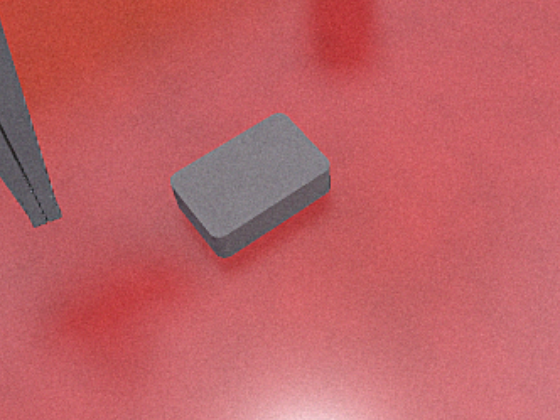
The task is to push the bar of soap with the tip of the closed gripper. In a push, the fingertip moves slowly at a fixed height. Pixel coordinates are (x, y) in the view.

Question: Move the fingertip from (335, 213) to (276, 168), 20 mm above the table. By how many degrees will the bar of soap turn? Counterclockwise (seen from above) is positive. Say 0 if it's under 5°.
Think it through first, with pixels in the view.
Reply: In the view, it goes mostly left.
The center of mass is at (252, 183). Projected to the push's height, it's at (251, 176).
The push's line passes above the center of mass.
Pushing left, above the center of mass, turns it counterclockwise.
Answer: 21
